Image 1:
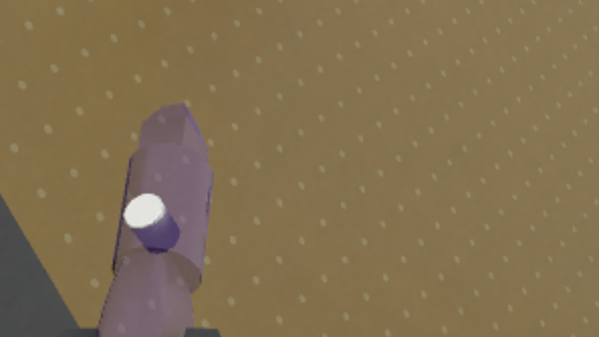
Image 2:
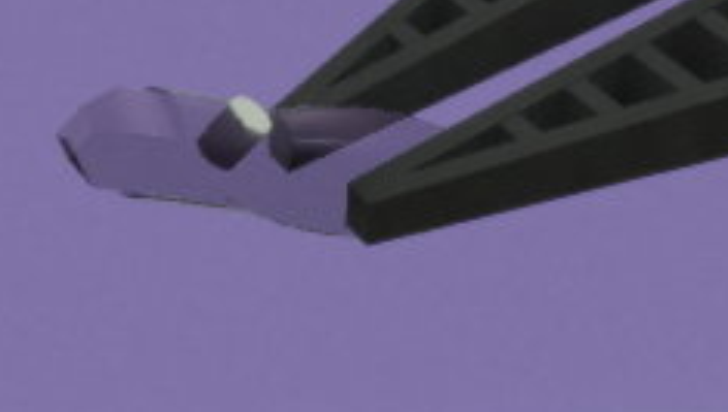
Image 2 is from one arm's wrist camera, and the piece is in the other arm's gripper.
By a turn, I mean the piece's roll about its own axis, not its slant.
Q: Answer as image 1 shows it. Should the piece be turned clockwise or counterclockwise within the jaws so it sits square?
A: clockwise
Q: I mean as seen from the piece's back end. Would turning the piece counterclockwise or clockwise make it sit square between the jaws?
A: clockwise
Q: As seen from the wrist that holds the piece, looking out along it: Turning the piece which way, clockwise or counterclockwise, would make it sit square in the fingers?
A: clockwise
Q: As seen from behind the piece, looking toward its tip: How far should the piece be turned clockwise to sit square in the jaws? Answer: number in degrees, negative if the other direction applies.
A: 16
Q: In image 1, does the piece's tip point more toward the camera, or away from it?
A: away
